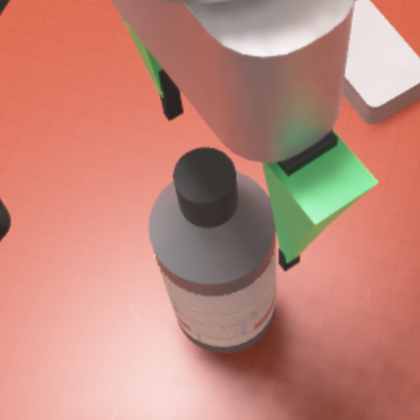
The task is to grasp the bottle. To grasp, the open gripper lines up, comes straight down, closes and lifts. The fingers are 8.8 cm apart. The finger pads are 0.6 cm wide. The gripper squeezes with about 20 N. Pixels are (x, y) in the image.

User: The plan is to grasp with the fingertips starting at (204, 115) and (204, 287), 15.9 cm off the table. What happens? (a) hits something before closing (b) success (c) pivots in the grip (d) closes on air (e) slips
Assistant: b
